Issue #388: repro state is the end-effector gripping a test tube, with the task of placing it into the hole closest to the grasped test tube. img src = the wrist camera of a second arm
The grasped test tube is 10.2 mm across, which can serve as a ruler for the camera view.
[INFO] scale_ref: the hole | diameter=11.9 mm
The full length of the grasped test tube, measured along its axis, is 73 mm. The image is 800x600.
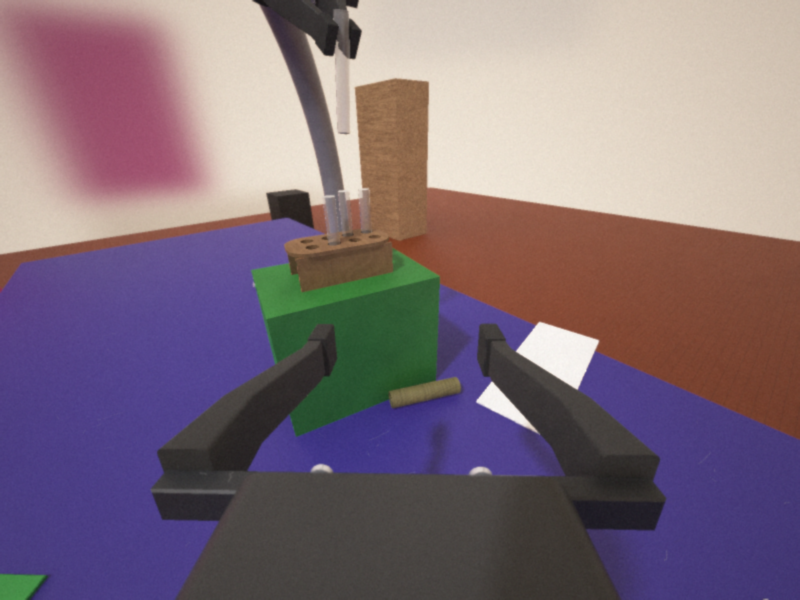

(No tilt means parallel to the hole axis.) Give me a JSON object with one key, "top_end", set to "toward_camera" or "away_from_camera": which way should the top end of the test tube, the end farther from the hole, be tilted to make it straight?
{"top_end": "away_from_camera"}

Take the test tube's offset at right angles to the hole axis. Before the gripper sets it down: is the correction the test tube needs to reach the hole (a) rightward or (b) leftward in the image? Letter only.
a

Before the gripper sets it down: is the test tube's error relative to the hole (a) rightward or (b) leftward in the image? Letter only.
b

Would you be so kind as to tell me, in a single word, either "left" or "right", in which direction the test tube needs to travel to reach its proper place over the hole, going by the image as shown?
right

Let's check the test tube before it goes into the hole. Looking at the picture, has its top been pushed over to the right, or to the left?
Right
